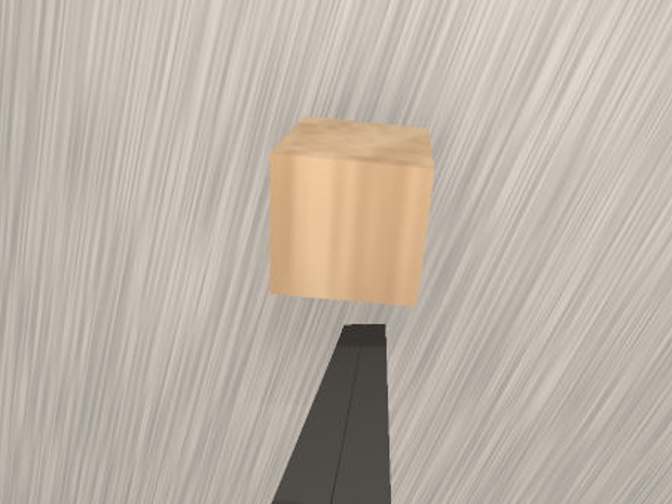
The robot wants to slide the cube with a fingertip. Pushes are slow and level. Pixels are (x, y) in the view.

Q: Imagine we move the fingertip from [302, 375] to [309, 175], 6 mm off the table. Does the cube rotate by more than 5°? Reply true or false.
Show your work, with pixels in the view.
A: In the view, it goes mostly up.
The center of mass is at [356, 203]. Projected to the push's height, it's at [359, 191].
The push's line passes left of the center of mass.
Pushing up, left of the center of mass, turns it clockwise.
Answer: true
